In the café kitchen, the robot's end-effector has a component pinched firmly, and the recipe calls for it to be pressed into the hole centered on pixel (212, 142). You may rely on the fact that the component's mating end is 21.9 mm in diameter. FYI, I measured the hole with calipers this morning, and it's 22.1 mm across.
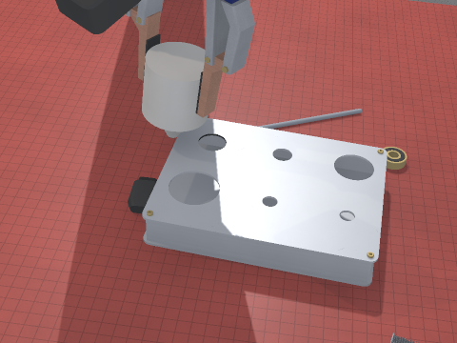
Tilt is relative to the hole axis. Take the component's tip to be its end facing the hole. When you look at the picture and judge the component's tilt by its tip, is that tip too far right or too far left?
The tip is too far left.
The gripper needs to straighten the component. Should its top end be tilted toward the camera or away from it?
away
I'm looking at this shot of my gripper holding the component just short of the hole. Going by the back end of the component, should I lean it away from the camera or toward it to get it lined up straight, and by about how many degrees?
Away from the camera, 2°
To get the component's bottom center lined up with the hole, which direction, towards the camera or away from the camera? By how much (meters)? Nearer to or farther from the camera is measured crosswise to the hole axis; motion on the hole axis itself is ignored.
0.0081 m towards
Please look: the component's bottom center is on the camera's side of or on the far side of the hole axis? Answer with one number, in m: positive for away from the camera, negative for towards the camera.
0.0081
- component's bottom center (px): (172, 134)
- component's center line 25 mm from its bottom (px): (175, 109)
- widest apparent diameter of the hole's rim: 28 px
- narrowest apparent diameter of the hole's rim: 17 px
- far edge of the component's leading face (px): (172, 130)
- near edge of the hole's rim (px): (212, 150)
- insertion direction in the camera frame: [-0.07, 0.75, 0.66]
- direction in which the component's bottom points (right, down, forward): [-0.16, 0.72, 0.67]
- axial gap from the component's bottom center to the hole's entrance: 0.0006 m
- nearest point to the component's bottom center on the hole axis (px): (212, 141)
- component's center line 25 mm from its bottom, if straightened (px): (172, 108)
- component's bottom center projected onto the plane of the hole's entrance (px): (172, 135)
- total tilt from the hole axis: 5°
